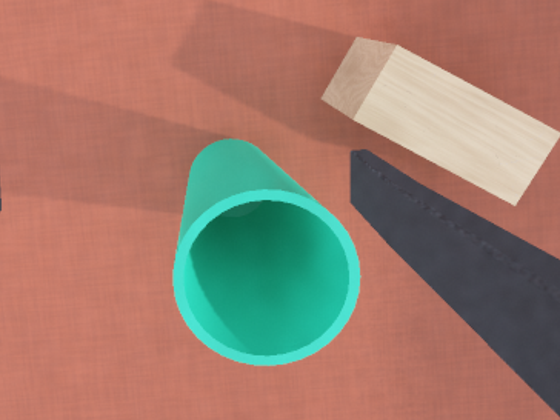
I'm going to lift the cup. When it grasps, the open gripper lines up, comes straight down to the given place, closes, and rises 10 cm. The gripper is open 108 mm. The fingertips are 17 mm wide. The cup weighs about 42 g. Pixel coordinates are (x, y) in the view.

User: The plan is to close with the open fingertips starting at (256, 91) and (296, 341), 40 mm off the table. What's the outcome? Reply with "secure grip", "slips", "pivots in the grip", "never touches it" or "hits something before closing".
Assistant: secure grip
